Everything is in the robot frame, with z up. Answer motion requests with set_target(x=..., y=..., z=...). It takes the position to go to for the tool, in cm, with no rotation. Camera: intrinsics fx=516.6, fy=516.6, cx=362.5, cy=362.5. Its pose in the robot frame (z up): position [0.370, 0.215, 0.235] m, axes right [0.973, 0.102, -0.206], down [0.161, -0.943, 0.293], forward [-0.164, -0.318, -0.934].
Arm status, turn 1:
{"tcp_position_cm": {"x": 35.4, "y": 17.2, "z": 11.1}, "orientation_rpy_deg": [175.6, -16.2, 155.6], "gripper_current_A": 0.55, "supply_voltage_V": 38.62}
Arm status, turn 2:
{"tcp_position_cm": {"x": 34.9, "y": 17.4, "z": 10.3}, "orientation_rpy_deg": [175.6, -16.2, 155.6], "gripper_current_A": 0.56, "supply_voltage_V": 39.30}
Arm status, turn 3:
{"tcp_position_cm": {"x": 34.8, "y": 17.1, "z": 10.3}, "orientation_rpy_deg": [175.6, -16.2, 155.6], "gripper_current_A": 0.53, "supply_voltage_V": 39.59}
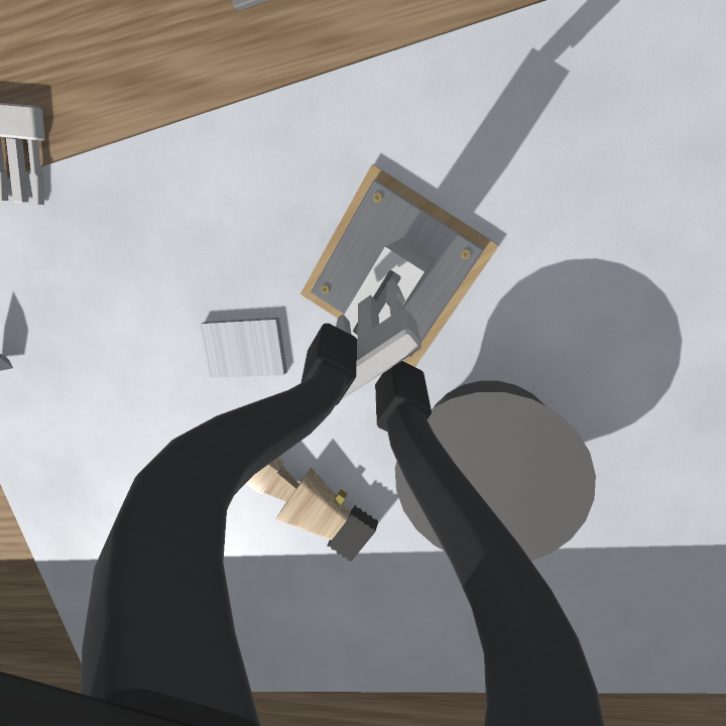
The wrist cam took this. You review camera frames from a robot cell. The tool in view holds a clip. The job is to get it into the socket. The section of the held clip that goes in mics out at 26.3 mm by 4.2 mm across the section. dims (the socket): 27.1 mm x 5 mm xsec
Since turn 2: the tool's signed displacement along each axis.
{"x": -0.1, "y": -0.3, "z": 0.0}

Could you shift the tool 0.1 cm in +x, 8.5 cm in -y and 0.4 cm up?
set_target(x=34.9, y=8.6, z=10.7)
